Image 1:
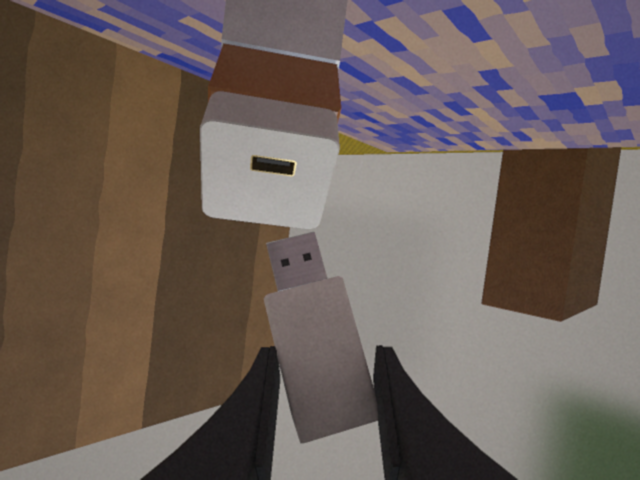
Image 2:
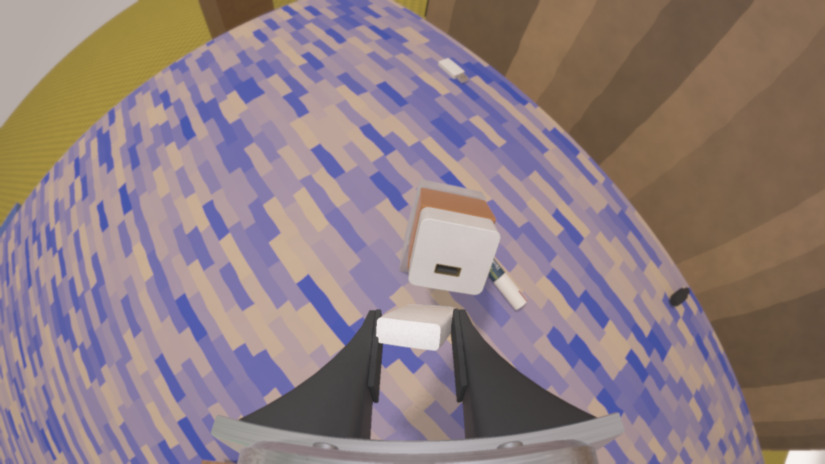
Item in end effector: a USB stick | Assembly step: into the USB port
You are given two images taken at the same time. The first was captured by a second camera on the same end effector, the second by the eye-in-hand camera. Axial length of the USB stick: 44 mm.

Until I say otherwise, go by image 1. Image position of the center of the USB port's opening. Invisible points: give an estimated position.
(273, 165)
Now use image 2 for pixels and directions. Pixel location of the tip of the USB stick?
(437, 310)
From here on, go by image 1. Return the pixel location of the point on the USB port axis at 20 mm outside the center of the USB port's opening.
(268, 212)
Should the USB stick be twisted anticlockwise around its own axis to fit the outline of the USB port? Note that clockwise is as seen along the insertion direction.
No
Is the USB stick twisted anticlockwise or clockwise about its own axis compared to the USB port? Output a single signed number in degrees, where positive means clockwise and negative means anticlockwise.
-12
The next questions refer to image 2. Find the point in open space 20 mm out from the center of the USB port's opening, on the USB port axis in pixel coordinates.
(451, 294)
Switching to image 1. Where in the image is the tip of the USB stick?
(290, 239)
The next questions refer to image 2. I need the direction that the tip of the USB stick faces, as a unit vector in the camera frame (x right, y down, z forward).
[0.27, 0.10, 0.96]
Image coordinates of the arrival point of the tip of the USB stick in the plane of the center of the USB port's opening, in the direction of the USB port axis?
(435, 272)
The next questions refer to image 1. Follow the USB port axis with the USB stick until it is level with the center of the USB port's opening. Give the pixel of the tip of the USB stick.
(294, 162)
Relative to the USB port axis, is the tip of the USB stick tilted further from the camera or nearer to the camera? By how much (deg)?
Nearer, 28 deg
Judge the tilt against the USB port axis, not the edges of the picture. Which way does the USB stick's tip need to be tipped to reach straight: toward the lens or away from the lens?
Away from the lens, by 28°.
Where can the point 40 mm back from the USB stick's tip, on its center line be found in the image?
(334, 408)
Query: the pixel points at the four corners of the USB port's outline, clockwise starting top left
(252, 155), (295, 162), (292, 175), (251, 169)
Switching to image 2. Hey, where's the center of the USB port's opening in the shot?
(447, 270)
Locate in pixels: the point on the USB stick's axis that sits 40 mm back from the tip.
(411, 331)
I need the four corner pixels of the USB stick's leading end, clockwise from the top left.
(424, 304), (452, 306), (452, 317), (423, 314)
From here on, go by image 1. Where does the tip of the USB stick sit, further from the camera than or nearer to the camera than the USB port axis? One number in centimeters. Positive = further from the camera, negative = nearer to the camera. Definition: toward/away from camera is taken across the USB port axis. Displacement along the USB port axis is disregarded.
-0.2
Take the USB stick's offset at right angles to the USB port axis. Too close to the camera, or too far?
Too close.
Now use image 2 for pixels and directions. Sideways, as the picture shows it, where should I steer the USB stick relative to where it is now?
Further right
